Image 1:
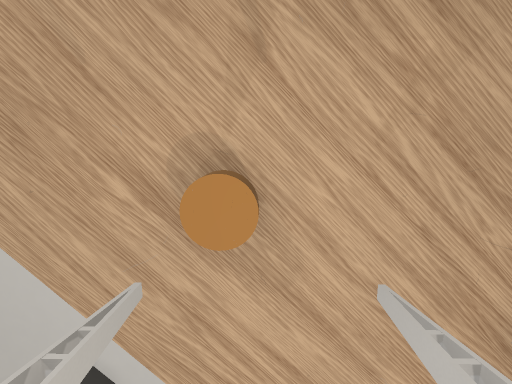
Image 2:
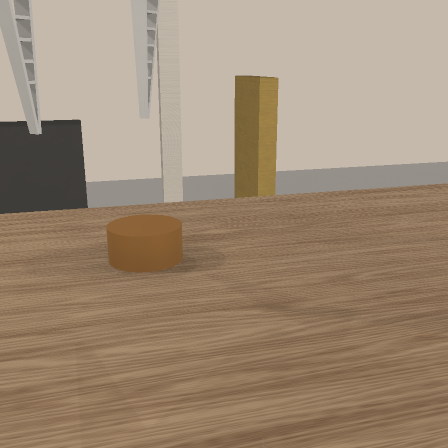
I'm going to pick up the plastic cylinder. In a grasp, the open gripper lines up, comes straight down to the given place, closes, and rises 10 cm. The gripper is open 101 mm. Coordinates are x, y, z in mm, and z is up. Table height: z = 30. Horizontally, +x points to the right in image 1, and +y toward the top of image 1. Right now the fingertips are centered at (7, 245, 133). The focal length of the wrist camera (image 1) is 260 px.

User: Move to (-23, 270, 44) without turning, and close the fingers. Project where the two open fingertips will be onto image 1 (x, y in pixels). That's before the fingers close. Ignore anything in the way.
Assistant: (153, 193) and (287, 194)

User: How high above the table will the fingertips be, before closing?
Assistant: 14 mm

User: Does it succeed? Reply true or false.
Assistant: true

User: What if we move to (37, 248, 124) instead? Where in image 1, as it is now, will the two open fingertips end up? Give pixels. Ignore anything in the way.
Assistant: (215, 272) and (435, 273)

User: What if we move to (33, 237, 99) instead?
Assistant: (215, 269) and (394, 271)

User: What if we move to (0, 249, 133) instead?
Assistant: (124, 280) and (361, 282)

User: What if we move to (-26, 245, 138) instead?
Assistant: (58, 294) and (301, 296)
